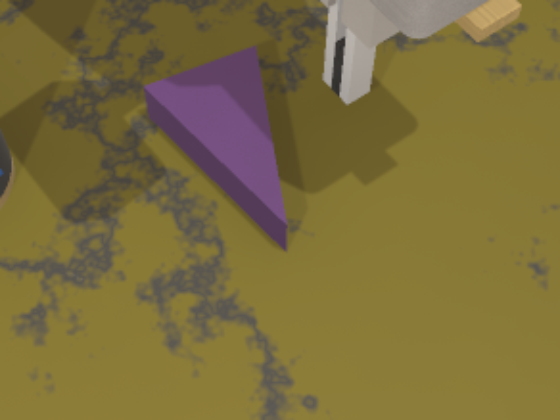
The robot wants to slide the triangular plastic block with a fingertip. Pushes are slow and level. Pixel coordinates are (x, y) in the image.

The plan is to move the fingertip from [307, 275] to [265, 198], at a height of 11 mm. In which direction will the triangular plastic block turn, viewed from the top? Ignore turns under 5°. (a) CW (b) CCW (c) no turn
c
